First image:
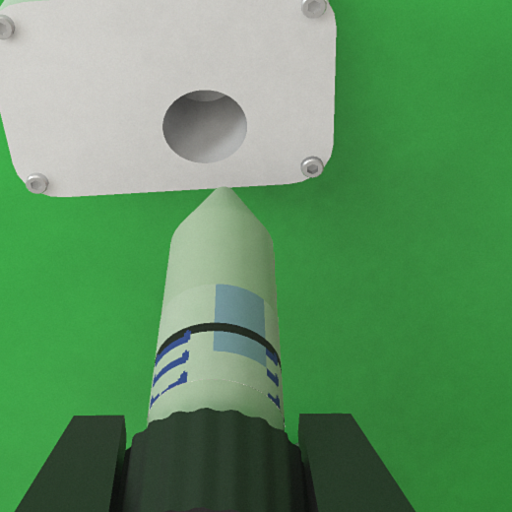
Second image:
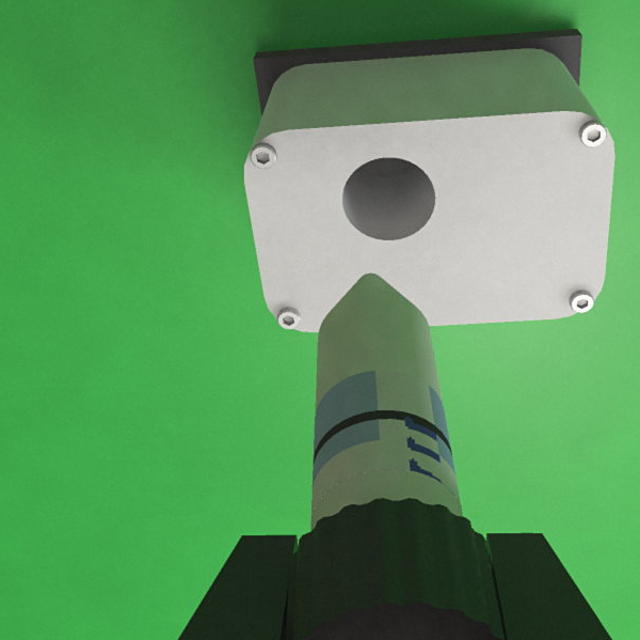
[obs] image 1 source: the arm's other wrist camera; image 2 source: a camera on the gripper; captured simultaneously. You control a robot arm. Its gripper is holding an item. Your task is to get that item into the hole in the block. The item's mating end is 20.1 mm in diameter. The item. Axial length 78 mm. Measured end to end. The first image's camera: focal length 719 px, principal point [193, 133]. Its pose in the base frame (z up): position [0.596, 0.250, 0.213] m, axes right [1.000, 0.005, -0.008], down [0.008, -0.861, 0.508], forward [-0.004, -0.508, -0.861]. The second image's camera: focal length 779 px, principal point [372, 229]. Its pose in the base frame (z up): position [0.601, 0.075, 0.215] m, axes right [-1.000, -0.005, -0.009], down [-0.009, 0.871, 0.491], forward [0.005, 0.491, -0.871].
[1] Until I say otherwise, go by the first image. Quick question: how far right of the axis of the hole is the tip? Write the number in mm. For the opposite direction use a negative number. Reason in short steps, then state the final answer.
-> Tip at [223, 196], hole at [204, 127]
Gap along the axis ≈ 32.6 mm
Pushed straight in, it lands at [220, 121]
Its miss has a component of 15.5 px right
Scale that way ≈ 3.91 px/mm
Offset = 15.5 / 3.91 = 4.0 mm
Answer: +4.0
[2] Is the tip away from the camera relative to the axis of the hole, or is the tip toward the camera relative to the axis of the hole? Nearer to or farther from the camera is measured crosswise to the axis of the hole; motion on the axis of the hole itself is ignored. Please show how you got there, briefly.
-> The first image: tip at [223, 196], hole at [204, 127]
The second image: tip at [370, 283], hole at [388, 200]
Let g be the gap along the axis, d the offset away from the first image's camera, and s the offset to the right in the first image
s ≈ 4.0 mm
In the first image it looks 14.8 mm out along the axis: 0.5 g + 0.87 d - 0.02 s = 14.8
In the second image it looks 16.4 mm out along the axis: 0.46 g - 0.89 d + 0.01 s = 16.4
Solving: g = 32.5 mm, d = -1.6 mm
Answer: Toward
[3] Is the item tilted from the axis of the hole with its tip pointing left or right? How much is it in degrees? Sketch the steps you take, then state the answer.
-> Tip at [223, 196]
50 mm back along its center line: [217, 382]
If it were straight, that would be at [232, 382]
The difference has a component of 15.5 px left
At about 6.41 px/mm, that's 15.5 / 6.41 = 2.4 mm
Its rear end leans asin(2.4 / 50) = 3° that way, so its tip points right
Answer: Right, 3°
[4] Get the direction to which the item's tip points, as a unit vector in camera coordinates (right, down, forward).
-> [0.06, -0.51, 0.86]
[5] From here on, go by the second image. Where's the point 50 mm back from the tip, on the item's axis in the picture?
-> [383, 478]
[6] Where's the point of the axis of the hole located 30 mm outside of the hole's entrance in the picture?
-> [390, 269]
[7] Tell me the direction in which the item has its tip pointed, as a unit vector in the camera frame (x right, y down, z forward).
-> [-0.04, -0.49, 0.87]
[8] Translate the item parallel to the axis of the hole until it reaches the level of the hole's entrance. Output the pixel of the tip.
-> [372, 206]
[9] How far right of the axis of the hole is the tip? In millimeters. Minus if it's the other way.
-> -3.9
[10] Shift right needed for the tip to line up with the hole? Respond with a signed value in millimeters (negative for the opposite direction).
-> +3.9
